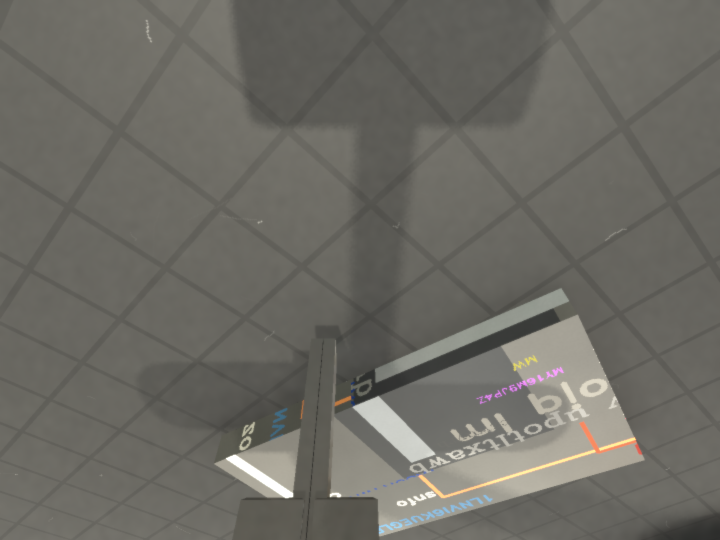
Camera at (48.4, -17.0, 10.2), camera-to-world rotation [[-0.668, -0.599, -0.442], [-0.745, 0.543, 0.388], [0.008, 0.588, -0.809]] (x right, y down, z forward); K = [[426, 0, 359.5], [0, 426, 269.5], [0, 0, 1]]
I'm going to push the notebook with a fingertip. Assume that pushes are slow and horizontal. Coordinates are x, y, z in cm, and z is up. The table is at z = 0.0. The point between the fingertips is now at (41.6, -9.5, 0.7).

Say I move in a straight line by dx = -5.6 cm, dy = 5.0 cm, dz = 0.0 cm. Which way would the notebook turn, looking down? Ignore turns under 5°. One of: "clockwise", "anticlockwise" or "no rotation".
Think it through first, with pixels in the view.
The push goes from (324, 349) to (333, 473).
In the view, it goes mostly down.
The center of mass is at (427, 447).
The push's line passes left of the center of mass.
Pushing down, left of the center of mass, turns it counterclockwise.
Answer: anticlockwise
